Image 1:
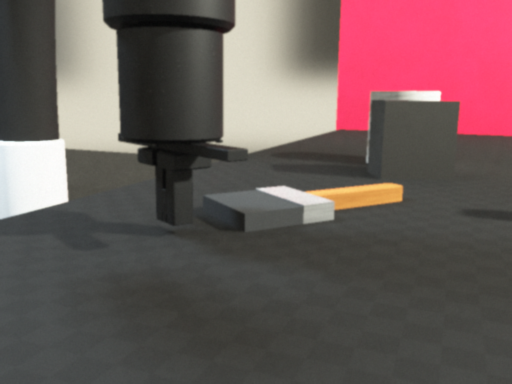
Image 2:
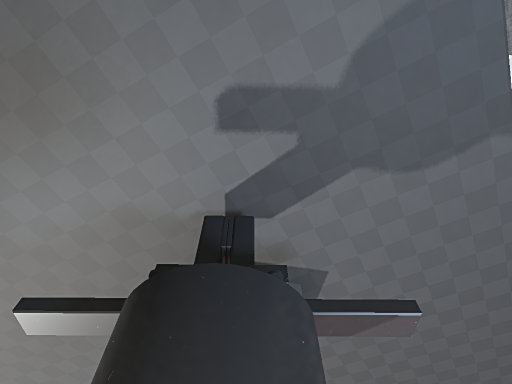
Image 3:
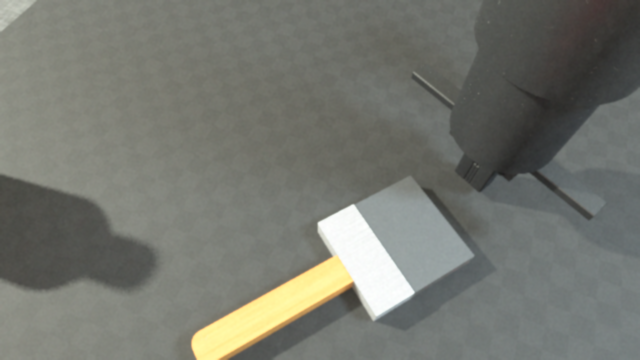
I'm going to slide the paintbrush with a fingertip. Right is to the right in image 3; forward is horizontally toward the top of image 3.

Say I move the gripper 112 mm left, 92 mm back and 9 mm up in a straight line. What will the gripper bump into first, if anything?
The paintbrush
